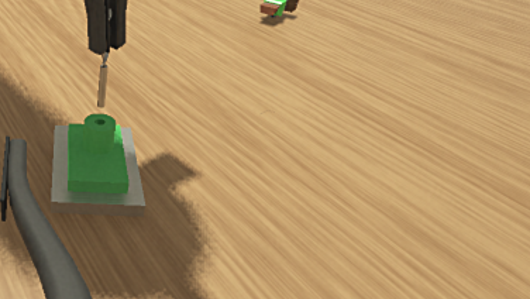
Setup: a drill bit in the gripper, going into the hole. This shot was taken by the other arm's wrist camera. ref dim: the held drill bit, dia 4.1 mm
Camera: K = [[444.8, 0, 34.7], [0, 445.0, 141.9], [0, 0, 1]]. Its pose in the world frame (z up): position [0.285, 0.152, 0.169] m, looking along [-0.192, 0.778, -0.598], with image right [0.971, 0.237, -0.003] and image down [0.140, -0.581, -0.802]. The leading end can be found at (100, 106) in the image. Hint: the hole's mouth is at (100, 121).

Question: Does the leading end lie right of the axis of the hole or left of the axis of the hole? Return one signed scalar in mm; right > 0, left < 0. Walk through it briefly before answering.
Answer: Leading end at (100, 106), hole at (100, 121)
Gap along the axis ≈ 10.0 mm
Pushed straight in, it lands at (99, 121)
Its miss has a component of 0.6 px left
Scale that way ≈ 1.83 px/mm
Offset = 0.6 / 1.83 = 0.3 mm
So: -0.3

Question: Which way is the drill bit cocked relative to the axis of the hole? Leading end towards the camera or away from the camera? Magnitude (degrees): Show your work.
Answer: Leading end at (100, 106)
20 mm back along its center line: (103, 71)
If it were straight, that would be at (104, 73)
The difference has a component of 1.9 px away from the camera
At about 0.91 px/mm, that's 1.9 / 0.91 = 2.1 mm
Its top leans asin(2.1 / 20) = 6° that way, so its leading end points towards the camera
So: towards, 6°

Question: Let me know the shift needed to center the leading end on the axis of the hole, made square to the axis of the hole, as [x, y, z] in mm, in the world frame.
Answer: [0.3, 0.1, 0.0]

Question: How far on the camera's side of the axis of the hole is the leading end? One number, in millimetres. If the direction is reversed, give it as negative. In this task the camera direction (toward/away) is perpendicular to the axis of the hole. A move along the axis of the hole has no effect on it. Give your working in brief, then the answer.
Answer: Leading end at (100, 106), hole at (100, 121)
Gap along the axis ≈ 10.0 mm
Pushed straight in, it lands at (99, 121)
Its miss has a component of 0.1 px towards the camera
Scale that way ≈ 1.01 px/mm
Offset = 0.1 / 1.01 = 0.1 mm
So: +0.1
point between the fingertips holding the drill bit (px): (107, 49)
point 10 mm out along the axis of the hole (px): (101, 106)
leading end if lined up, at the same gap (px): (101, 106)
